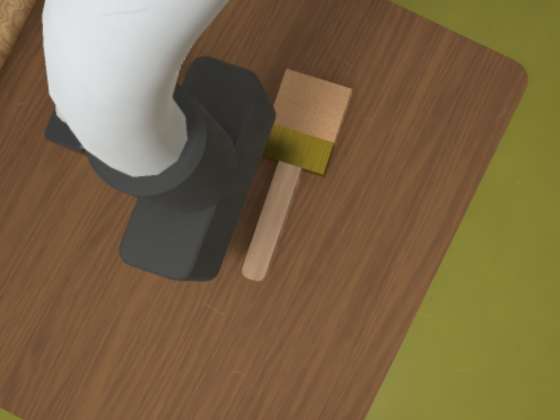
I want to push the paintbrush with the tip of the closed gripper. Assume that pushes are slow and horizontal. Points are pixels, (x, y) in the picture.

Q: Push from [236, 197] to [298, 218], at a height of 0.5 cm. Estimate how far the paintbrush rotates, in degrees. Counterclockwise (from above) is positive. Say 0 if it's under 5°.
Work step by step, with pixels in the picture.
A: In the picture, it goes mostly right.
The center of mass is at [293, 157].
The push's line passes below the center of mass.
Pushing right, below the center of mass, turns it counterclockwise.
Answer: 23
